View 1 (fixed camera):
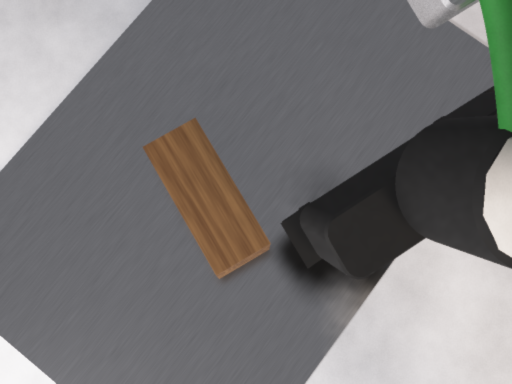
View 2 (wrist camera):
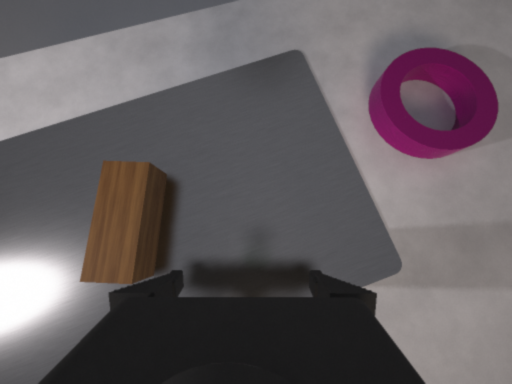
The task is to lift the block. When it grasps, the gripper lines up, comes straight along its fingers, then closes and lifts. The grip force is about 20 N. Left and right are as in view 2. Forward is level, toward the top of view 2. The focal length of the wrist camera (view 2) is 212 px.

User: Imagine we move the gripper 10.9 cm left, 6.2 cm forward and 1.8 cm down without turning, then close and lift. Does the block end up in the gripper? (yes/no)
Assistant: yes
